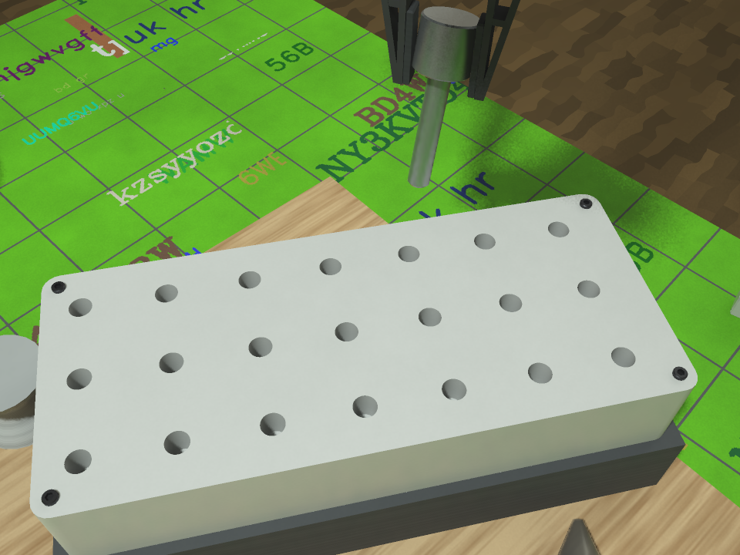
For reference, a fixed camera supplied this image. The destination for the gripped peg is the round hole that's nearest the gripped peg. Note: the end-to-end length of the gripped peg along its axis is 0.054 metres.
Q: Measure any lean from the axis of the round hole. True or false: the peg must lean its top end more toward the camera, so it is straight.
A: True

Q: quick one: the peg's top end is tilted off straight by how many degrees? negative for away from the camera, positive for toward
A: -16°

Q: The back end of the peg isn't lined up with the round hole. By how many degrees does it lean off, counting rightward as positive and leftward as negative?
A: +6°

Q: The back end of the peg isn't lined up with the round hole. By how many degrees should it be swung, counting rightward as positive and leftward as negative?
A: -6°

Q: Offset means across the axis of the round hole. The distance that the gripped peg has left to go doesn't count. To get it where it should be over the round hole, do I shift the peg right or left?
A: left

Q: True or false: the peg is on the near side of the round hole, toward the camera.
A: False

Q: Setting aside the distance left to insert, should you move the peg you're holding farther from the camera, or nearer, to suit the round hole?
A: Nearer
